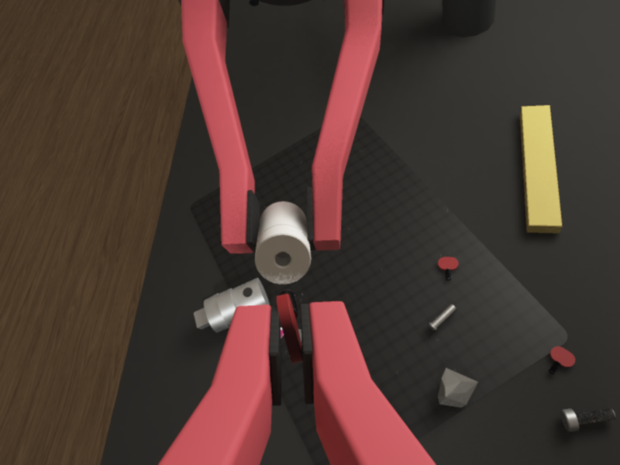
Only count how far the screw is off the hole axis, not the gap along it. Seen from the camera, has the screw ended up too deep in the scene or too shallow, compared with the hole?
Too shallow
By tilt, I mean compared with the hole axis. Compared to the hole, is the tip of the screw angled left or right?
Left.
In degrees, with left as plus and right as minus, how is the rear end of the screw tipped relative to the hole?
-3°
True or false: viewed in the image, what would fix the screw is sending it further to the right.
False
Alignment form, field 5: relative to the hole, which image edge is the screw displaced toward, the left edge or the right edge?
Right edge
